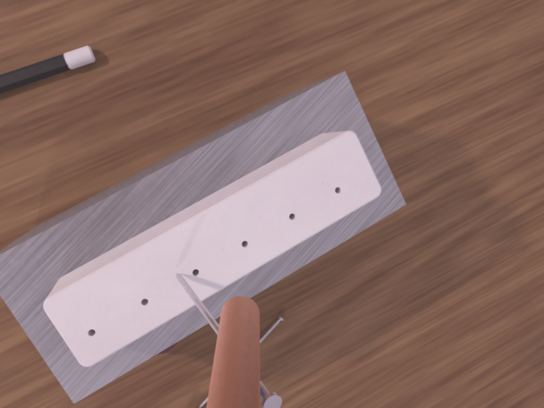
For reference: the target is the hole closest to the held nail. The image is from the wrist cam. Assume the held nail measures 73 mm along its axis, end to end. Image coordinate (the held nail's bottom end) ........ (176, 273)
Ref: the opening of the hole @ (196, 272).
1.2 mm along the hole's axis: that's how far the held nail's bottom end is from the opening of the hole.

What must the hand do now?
Swing the held nail's tail end 12° left and 9° up in the image, pivoting on its tip. Shift the held nail 7 mm right. Then guide it straight in.
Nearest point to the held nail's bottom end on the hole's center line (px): (196, 273)
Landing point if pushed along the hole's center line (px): (176, 272)
